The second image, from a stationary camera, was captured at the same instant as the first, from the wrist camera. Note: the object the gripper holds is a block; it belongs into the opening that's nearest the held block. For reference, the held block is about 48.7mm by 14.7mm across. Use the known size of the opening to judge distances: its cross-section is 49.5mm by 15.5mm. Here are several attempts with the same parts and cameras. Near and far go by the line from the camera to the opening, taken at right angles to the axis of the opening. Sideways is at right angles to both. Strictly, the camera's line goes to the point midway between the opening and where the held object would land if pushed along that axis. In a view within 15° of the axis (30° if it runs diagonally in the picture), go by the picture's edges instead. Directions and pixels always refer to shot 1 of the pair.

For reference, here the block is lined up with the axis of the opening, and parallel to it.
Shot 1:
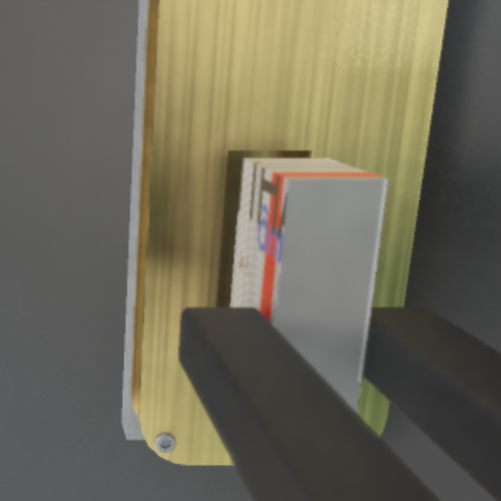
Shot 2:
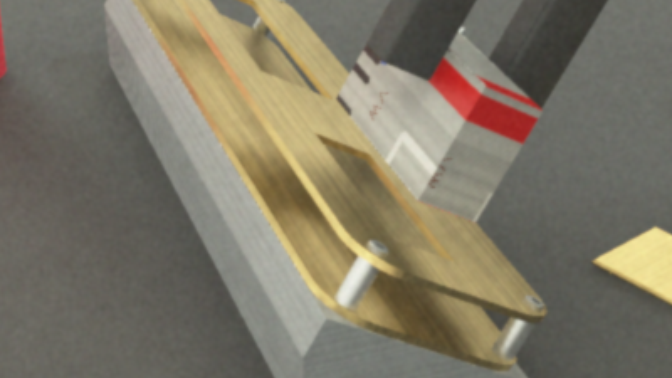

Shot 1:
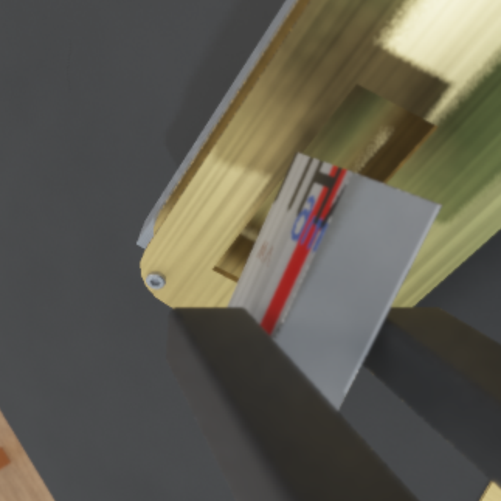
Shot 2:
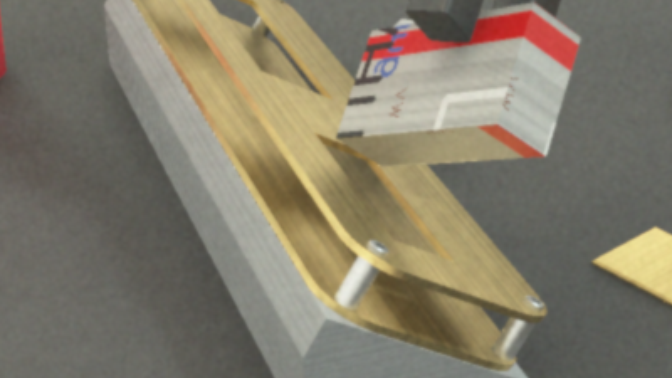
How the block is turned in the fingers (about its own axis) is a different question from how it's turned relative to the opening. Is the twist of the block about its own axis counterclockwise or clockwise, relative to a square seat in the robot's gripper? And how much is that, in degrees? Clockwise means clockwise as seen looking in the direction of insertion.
19° clockwise
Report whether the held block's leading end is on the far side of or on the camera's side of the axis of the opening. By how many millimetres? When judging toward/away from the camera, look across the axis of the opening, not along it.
8.1 mm to the far side
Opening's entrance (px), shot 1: x=312, y=206

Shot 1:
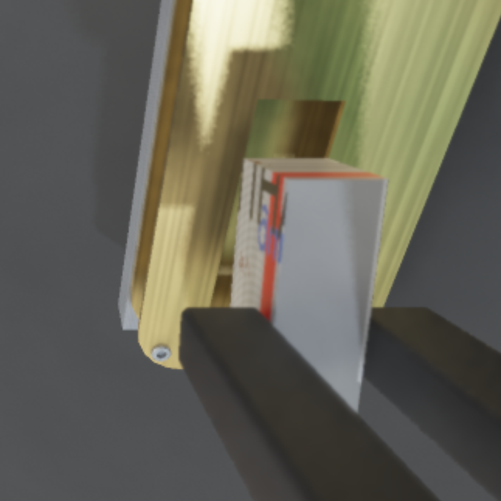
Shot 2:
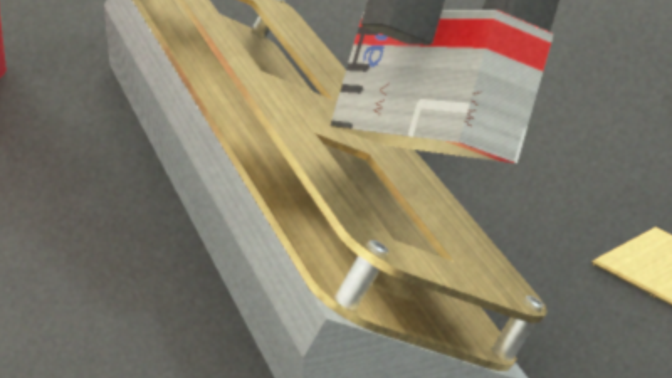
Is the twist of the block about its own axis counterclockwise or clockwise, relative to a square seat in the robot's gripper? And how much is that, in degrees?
0°
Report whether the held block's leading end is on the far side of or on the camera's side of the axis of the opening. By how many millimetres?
4.1 mm to the far side
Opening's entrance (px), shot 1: x=269, y=220

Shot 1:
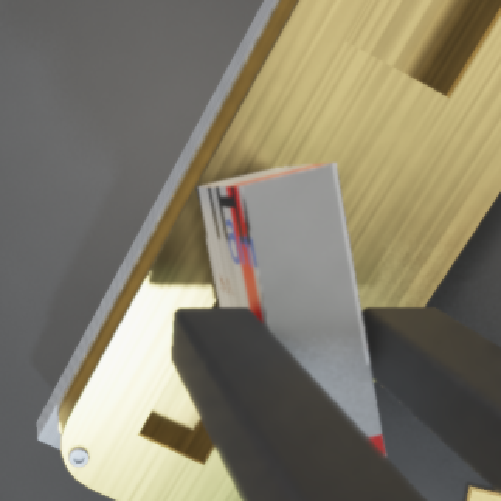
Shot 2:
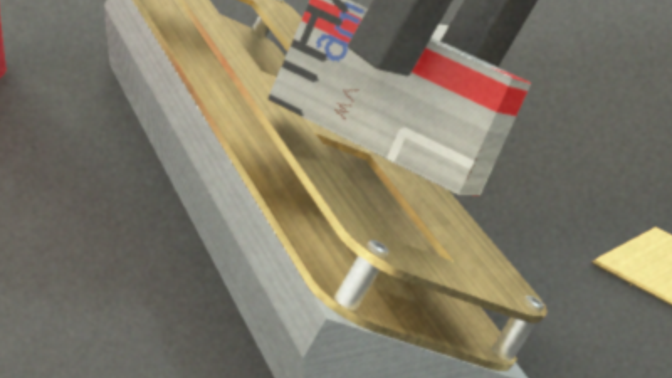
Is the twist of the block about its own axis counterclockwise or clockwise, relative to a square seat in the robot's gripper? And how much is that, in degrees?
13° counterclockwise
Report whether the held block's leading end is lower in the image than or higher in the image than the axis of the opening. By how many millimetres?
9.5 mm higher
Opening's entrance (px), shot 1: x=233, y=346

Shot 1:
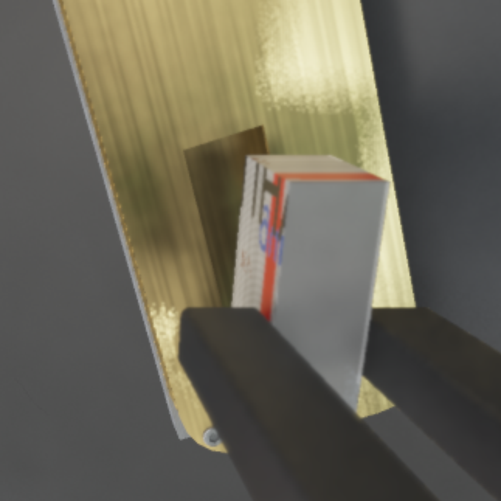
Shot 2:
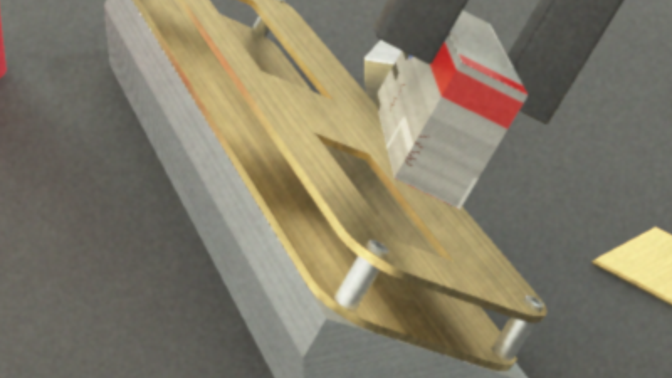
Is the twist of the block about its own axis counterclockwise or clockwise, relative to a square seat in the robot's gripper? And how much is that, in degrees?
0°
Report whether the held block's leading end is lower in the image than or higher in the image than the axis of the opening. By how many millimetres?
2.6 mm lower
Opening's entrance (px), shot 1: x=252, y=260
